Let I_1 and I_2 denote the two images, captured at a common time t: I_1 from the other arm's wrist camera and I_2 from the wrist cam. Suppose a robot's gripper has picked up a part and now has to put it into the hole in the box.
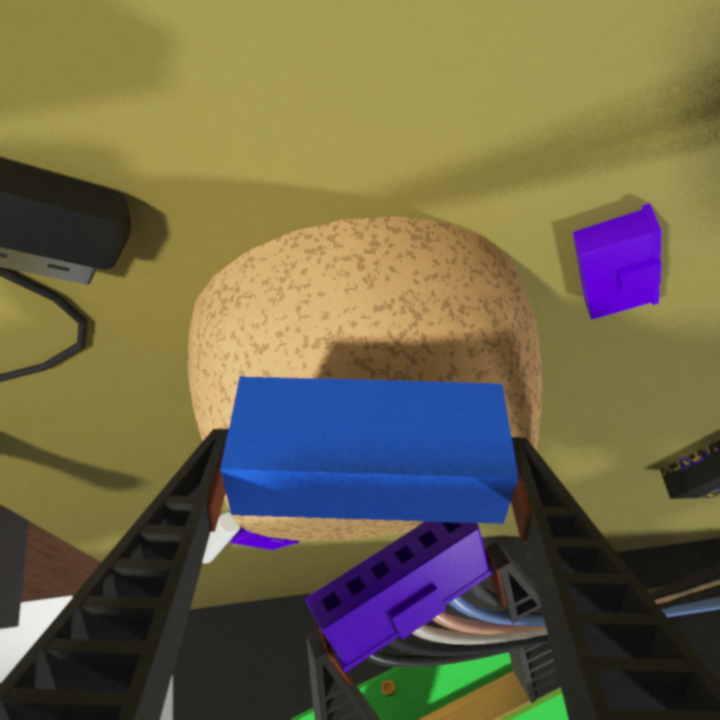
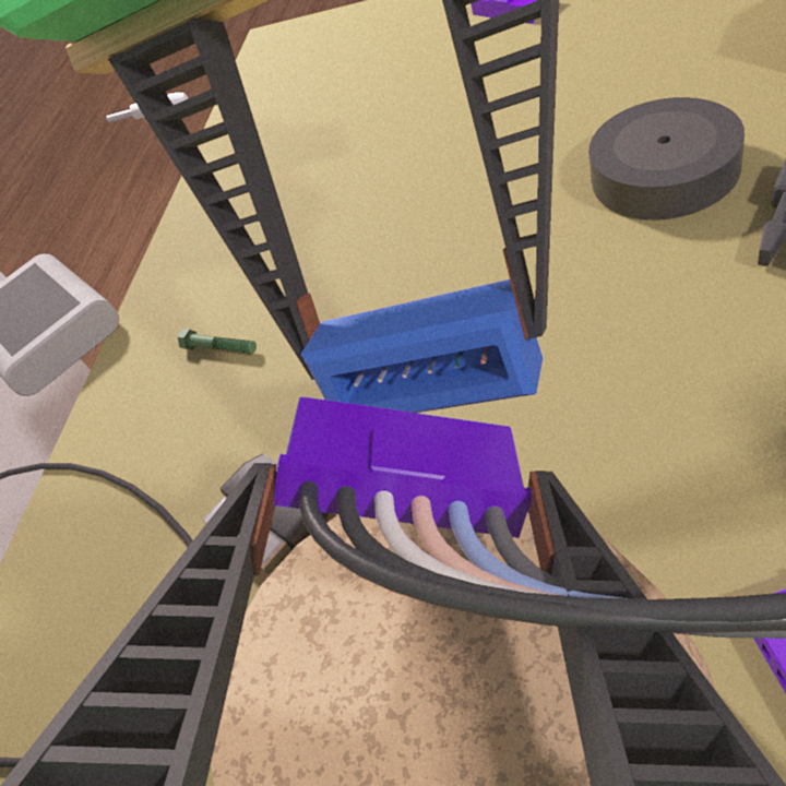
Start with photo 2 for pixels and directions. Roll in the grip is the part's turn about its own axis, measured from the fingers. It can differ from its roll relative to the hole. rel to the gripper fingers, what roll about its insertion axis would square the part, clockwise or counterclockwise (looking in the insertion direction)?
counterclockwise
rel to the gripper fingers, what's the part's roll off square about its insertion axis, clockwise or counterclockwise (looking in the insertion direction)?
clockwise
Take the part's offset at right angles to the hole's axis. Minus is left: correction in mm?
-1.5 mm
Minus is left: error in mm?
1.5 mm
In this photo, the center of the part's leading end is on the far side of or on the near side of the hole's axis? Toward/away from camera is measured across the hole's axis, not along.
near side
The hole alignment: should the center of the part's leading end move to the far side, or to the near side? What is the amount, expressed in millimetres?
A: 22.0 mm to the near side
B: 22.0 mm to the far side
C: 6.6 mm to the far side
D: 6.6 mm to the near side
C
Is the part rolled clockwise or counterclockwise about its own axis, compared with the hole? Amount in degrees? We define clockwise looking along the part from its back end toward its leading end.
clockwise, 30 deg
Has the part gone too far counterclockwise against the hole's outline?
No
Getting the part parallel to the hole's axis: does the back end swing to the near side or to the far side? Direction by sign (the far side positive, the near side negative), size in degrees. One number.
10
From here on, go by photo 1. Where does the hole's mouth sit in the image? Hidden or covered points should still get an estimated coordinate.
(371, 478)
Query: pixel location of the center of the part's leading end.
(392, 562)
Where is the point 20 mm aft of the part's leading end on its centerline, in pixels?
(410, 604)
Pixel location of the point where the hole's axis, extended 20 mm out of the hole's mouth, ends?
(368, 533)
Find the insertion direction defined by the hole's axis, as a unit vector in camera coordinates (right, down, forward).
[0.01, -0.70, -0.72]
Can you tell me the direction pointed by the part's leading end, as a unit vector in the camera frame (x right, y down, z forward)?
[-0.25, -0.69, -0.68]
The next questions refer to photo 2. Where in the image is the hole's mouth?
(415, 378)
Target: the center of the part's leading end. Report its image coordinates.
(402, 429)
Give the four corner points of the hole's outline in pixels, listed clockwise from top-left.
(327, 376), (497, 344), (510, 379), (343, 407)
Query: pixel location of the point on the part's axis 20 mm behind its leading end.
(402, 499)
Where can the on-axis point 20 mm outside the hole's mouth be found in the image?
(391, 436)
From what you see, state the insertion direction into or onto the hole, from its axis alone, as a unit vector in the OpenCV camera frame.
[0.26, -0.59, 0.76]
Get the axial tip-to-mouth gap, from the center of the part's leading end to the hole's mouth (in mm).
24.2 mm
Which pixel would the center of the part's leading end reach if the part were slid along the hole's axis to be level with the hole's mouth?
(431, 357)
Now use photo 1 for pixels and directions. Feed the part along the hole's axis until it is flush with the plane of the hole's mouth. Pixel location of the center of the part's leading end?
(399, 497)
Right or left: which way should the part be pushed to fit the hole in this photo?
It should be pushed to the left.
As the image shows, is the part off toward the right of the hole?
Yes
